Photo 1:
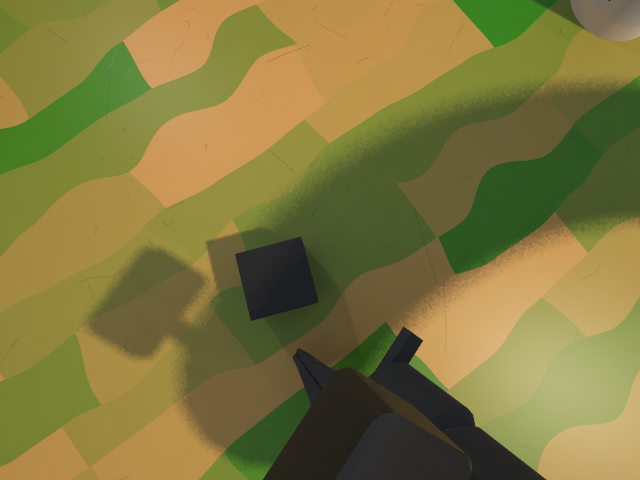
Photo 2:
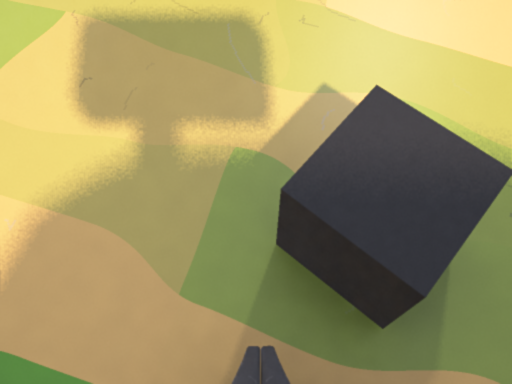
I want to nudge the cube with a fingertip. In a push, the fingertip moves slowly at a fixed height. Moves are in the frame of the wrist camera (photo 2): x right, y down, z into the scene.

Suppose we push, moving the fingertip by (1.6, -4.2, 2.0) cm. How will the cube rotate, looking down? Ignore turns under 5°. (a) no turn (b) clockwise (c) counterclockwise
b
